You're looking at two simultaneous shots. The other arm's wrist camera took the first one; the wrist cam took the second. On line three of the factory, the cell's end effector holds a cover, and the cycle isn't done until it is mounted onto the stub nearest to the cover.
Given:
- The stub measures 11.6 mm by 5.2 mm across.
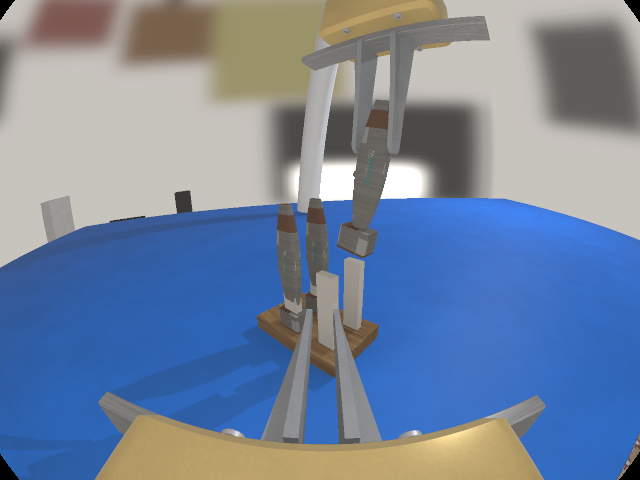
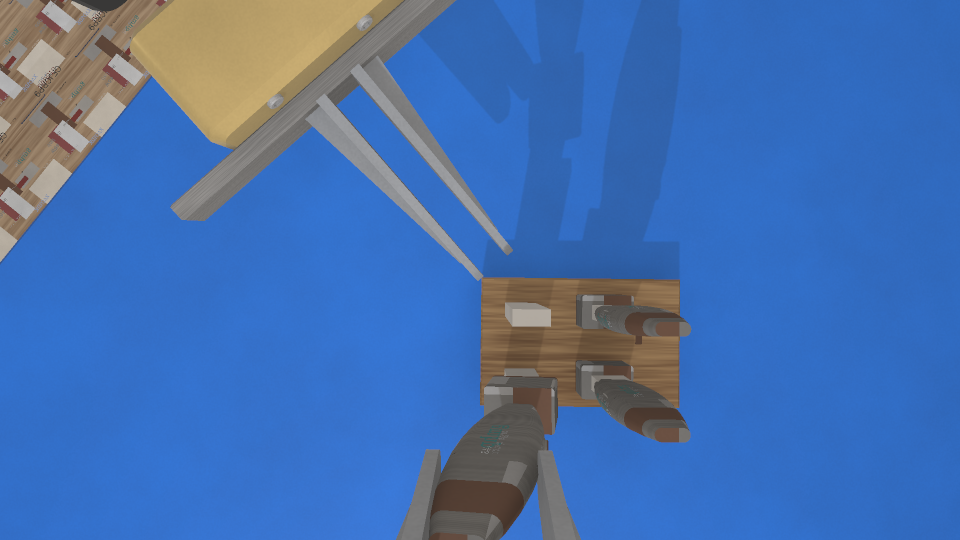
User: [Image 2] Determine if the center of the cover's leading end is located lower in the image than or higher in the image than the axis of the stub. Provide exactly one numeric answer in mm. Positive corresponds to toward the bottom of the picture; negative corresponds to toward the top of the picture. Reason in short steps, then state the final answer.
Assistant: Leading end at (524, 397), stub at (530, 402)
Gap along the axis ≈ 8.1 mm
Pushed straight on, it lands at (522, 391)
Its miss has a component of 10.9 px toward the top of the picture
Scale that way ≈ 3.35 px/mm
Offset = 10.9 / 3.35 = 3.3 mm
So: -3.3
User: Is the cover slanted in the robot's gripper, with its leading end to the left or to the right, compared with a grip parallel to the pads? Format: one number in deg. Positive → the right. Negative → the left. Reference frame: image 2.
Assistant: 10
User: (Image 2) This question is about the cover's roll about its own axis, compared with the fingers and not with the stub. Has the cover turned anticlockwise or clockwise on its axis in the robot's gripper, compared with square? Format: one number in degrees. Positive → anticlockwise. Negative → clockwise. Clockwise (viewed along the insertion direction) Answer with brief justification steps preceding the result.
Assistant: Across its leading end, its midline runs from (492, 396) to (557, 398)
Square in the fingers, that would run from (492, 395) to (557, 398)
So it's rolled about 1° anticlockwise
So: 1
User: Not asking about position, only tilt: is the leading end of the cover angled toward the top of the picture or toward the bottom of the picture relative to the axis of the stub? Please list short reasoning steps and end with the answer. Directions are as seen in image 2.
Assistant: Leading end at (524, 397)
50 mm back along its center line: (496, 459)
If it were straight, that would be at (544, 447)
The difference has a component of 13.1 px toward the bottom of the picture
At about 5.0 px/mm, that's 13.1 / 5.0 = 2.6 mm
Its tail end leans asin(2.6 / 50) = 3° that way, so its leading end points toward the top of the picture
So: Up
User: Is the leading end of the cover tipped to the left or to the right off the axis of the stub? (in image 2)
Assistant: Right
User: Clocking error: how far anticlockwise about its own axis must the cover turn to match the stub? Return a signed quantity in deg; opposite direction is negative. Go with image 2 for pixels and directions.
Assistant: -1
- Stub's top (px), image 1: (354, 260)
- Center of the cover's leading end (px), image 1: (354, 249)
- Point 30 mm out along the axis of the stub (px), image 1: (354, 211)
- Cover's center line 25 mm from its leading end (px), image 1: (363, 208)
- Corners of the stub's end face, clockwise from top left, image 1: (344, 259), (348, 256), (364, 261), (359, 263)
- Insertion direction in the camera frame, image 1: [0.03, 0.96, 0.29]
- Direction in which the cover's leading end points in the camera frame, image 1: [-0.15, 0.92, 0.37]
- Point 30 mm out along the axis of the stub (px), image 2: (541, 428)
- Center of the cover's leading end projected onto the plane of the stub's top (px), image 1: (354, 262)
